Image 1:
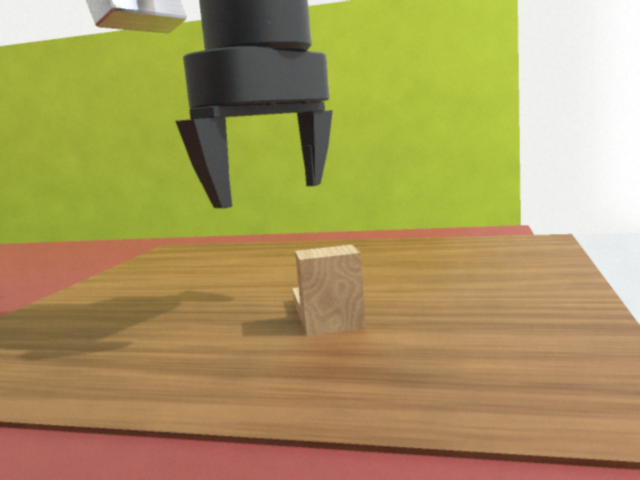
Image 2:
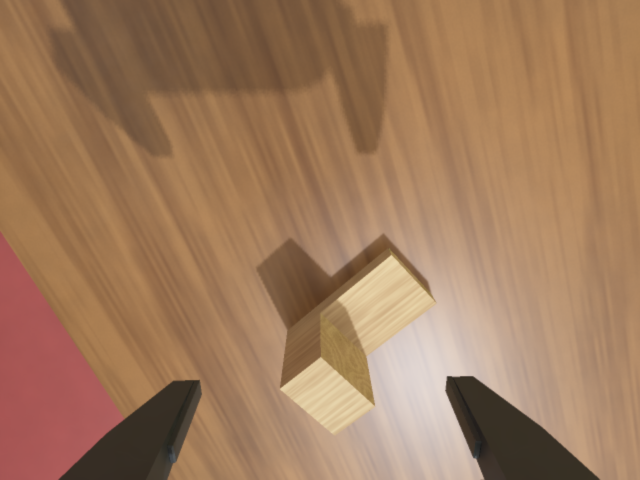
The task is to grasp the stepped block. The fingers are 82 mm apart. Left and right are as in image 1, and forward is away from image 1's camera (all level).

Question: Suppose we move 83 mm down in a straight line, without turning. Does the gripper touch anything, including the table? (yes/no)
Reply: yes
